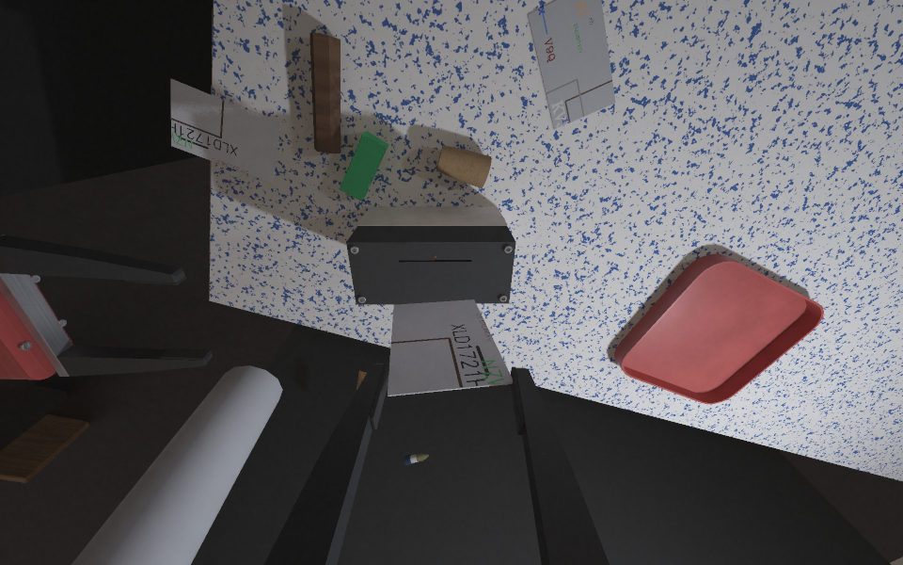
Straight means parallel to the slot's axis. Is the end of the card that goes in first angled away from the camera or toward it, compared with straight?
away

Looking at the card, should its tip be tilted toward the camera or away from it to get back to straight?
toward

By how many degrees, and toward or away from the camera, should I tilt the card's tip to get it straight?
7 degrees, toward the camera.

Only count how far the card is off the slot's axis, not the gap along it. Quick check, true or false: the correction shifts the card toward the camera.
True

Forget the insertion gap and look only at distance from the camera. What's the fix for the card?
Move it toward the camera.

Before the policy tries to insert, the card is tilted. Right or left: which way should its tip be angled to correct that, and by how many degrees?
Right, 6 degrees

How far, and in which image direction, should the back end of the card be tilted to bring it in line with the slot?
6° to the left
